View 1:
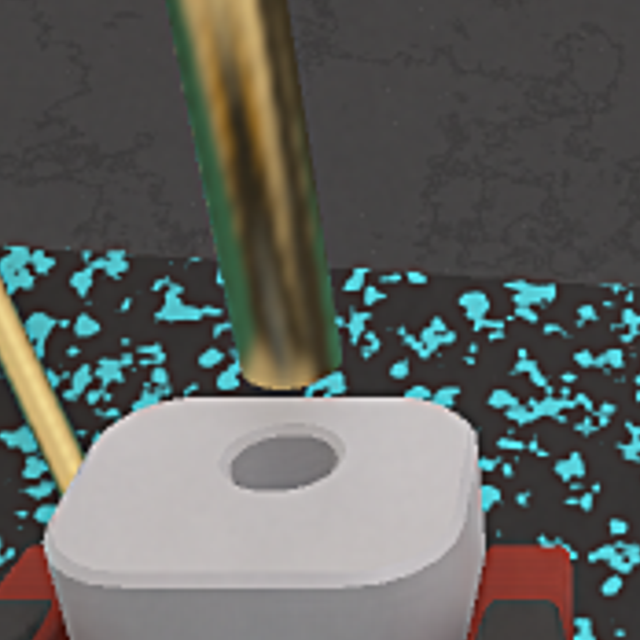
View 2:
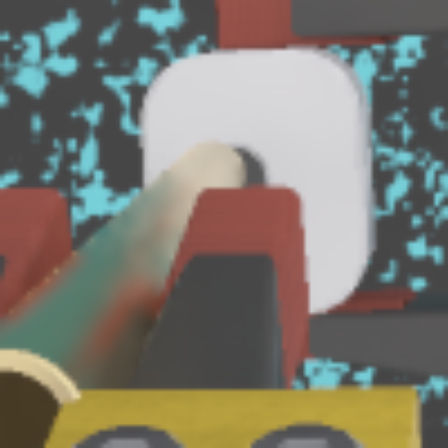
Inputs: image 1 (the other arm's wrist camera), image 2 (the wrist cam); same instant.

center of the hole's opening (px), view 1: (282, 456)
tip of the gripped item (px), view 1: (291, 360)
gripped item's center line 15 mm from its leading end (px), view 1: (262, 197)
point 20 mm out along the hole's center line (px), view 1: (247, 242)
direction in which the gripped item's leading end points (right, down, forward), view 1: [0.00, 0.79, 0.62]
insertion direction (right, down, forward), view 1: [0.00, 0.83, 0.56]
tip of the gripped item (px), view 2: (211, 175)
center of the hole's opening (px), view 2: (228, 182)
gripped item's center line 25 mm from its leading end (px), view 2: (194, 196)
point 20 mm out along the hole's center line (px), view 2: (206, 199)
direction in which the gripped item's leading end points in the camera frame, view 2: [-0.12, -0.05, 0.99]
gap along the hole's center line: 8.9 mm
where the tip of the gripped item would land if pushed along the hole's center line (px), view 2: (221, 168)
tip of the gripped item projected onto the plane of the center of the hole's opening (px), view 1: (305, 451)
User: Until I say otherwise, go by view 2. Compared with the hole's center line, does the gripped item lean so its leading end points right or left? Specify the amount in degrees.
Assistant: 4° left
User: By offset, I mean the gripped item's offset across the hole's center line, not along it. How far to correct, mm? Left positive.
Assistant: -0.9 mm
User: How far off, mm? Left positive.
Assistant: 0.9 mm
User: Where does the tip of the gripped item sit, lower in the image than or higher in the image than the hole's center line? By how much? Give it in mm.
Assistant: 1.7 mm higher
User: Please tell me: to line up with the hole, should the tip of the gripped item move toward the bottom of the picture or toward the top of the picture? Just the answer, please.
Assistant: down
